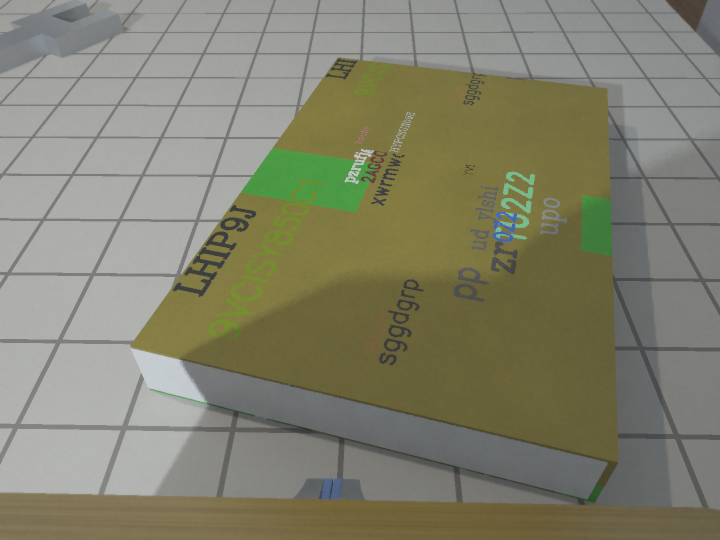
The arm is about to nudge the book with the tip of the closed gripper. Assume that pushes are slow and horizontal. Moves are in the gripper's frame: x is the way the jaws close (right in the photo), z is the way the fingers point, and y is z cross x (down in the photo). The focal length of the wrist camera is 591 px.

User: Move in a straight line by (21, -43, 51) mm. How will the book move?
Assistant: It slides along with almost no turn.

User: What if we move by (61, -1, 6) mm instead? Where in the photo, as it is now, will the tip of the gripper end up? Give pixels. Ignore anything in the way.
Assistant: (572, 483)
